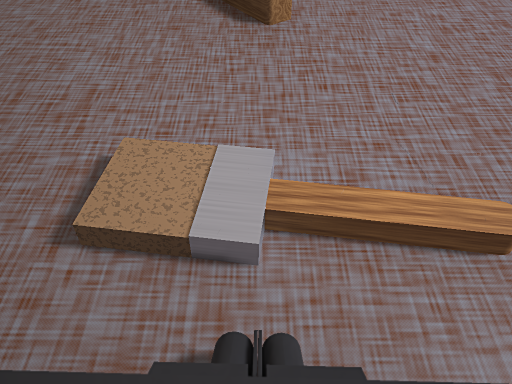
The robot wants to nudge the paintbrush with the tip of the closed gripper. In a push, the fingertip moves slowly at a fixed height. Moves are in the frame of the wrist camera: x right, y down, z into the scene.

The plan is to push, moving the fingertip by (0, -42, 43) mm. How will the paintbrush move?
It slides along with almost no turn.
